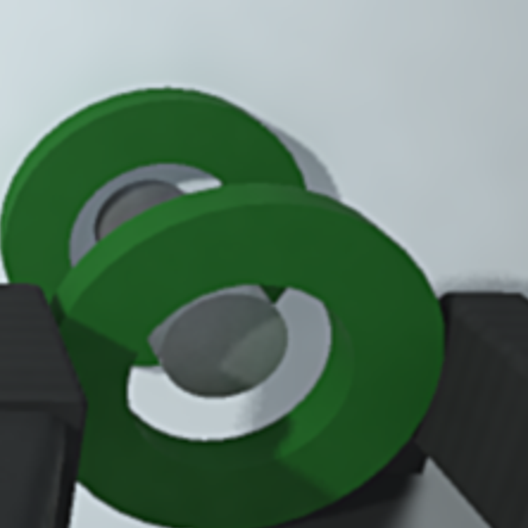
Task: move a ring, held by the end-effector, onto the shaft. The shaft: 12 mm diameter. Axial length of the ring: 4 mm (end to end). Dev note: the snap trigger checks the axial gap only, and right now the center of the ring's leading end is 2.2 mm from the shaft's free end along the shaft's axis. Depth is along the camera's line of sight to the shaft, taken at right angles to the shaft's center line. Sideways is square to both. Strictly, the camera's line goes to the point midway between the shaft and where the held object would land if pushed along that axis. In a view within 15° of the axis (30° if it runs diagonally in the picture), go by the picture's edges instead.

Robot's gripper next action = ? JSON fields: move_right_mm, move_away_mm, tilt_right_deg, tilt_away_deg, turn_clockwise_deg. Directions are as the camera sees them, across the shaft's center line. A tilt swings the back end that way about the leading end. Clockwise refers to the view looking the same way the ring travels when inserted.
{"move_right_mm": 0.5, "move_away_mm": 1.3, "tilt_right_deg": -1, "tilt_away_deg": 0, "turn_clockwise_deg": 0}

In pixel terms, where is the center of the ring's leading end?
(222, 353)

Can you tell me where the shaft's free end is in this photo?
(224, 347)

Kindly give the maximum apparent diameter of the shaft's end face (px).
130 px

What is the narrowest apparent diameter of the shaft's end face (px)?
101 px

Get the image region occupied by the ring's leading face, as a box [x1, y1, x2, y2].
[33, 183, 414, 500]

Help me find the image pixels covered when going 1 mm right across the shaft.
10.8

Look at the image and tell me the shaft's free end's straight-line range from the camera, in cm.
10.1 cm

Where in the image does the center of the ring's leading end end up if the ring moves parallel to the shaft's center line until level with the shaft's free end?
(213, 340)
